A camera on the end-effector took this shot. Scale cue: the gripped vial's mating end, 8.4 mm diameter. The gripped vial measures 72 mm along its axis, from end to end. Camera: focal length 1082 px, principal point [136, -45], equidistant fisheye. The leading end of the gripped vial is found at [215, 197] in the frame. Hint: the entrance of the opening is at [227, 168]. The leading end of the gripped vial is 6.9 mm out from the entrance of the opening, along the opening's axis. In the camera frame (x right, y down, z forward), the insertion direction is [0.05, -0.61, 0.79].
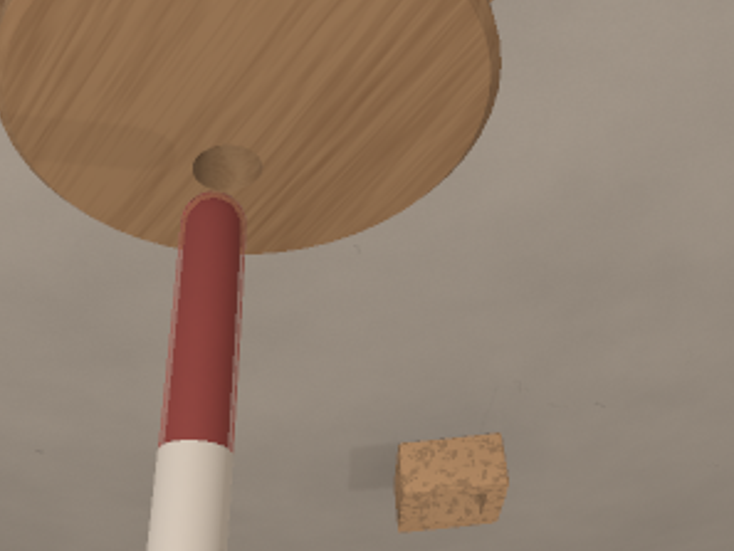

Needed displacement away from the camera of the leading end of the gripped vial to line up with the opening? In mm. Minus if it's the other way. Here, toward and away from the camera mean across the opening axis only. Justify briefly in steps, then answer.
Tip at [215, 197], opening at [227, 168]
Gap along the axis ≈ 6.9 mm
Pushed straight in, it lands at [215, 158]
Its miss has a component of 10.4 px nearer to the camera
Scale that way ≈ 4.91 px/mm
Offset = 10.4 / 4.91 = 2.1 mm
=> 2.1
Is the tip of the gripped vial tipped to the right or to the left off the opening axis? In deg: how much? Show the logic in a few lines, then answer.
Tip at [215, 197]
30 mm back along its center line: [199, 408]
If it were straight, that would be at [214, 399]
The difference has a component of 15.8 px to the left
At about 8.88 px/mm, that's 15.8 / 8.88 = 1.8 mm
Its back end leans asin(1.8 / 30) = 3° that way, so its tip points to the right
=> 3° right
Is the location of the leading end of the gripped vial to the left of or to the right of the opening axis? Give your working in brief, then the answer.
Tip at [215, 197], opening at [227, 168]
Gap along the axis ≈ 6.9 mm
Pushed straight in, it lands at [215, 158]
Its miss has a component of 12.0 px to the left
Scale that way ≈ 7.42 px/mm
Offset = 12.0 / 7.42 = 1.6 mm
=> left
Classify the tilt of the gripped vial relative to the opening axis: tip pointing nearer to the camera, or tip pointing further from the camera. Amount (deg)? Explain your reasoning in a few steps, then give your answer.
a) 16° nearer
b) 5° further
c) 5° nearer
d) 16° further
Tip at [215, 197]
30 mm back along its center line: [199, 408]
If it were straight, that would be at [214, 399]
The difference has a component of 10.5 px further from the camera
At about 4.19 px/mm, that's 10.5 / 4.19 = 2.5 mm
Its back end leans asin(2.5 / 30) = 5° that way, so its tip points nearer to the camera
=> c
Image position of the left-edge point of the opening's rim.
[192, 169]
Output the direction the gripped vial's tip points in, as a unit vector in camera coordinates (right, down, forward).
[0.10, -0.67, 0.74]
